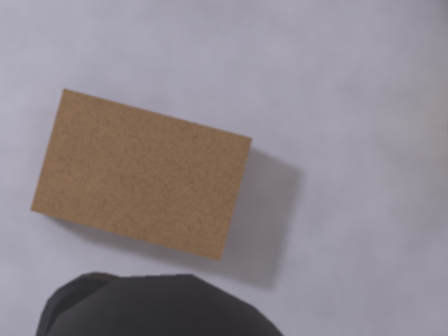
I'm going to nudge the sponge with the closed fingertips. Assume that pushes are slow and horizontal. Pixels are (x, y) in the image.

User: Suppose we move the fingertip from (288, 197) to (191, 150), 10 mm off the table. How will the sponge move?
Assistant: It slides, and turns counterclockwise by about 10° (seen from above).
